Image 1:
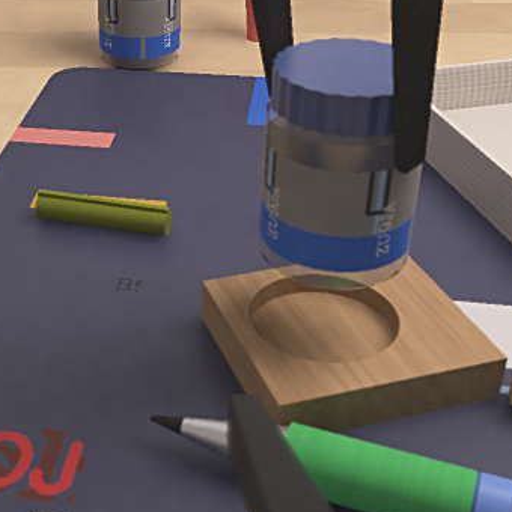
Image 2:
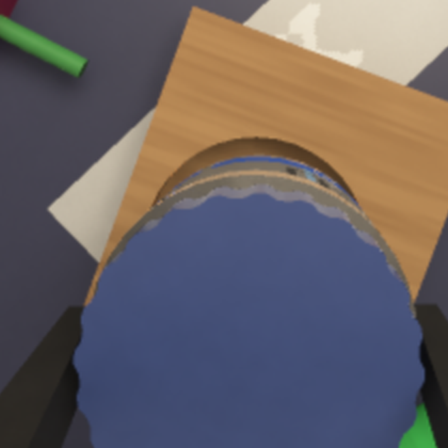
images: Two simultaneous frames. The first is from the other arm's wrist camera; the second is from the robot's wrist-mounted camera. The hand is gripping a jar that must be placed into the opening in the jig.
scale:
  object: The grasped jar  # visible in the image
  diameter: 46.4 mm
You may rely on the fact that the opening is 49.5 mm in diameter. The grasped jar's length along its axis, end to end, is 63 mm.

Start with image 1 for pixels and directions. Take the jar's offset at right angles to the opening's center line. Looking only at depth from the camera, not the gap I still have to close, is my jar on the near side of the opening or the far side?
It's on the near side.
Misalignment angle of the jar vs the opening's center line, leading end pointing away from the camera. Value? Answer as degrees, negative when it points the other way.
0
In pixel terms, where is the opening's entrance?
[323, 315]
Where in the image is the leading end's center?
[331, 251]
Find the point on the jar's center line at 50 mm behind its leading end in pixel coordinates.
[346, 107]
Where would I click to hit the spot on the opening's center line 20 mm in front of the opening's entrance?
[328, 265]
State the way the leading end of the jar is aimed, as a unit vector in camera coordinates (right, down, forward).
[0.02, 0.85, 0.52]
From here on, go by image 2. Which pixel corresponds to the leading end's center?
[259, 274]
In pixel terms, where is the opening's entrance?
[255, 249]
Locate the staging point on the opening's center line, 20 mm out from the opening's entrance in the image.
[253, 265]
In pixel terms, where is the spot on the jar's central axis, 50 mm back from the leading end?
[252, 340]
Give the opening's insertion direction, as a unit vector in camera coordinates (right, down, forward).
[-0.03, -0.05, 1.00]
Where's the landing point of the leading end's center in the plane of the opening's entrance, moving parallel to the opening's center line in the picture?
[261, 252]
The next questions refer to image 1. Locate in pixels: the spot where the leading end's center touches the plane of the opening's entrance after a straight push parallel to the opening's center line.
[324, 318]
